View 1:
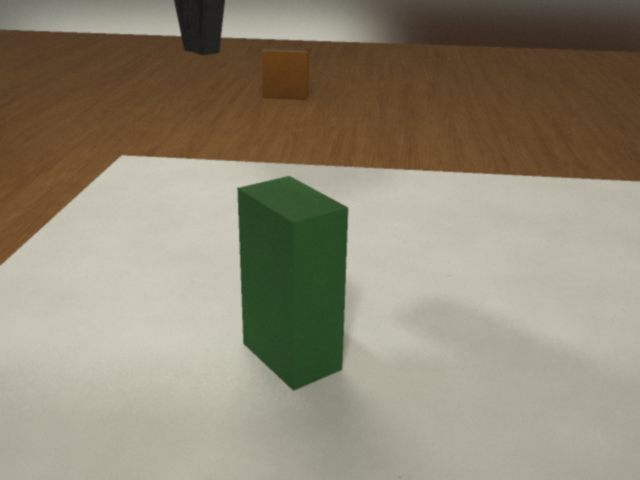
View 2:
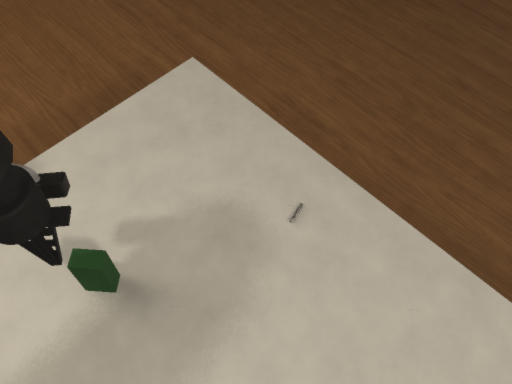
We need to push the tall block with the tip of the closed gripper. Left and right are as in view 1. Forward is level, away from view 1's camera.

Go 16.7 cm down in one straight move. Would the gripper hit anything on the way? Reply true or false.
true
